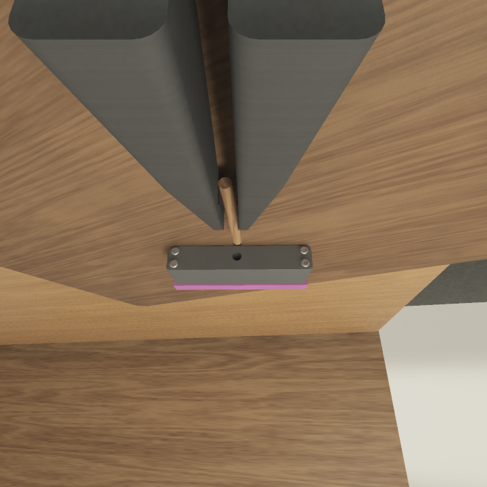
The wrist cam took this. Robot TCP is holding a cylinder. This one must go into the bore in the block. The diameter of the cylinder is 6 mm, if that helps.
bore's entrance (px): (236,256)
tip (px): (237,240)
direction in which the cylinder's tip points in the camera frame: [0.07, 0.39, 0.92]
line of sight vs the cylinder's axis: 24°
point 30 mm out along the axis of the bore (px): (235,237)
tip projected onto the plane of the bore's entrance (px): (238,256)

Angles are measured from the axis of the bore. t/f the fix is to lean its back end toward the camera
false

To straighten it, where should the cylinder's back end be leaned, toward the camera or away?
It should be leaned away from the camera.

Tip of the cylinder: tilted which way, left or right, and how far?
3° to the right

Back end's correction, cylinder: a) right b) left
a

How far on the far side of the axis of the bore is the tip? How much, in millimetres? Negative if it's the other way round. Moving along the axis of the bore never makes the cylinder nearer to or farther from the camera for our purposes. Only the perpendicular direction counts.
-0.1

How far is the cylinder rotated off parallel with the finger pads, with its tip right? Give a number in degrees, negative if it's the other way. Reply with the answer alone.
+4

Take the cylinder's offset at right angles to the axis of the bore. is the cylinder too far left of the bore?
no

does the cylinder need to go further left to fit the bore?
yes
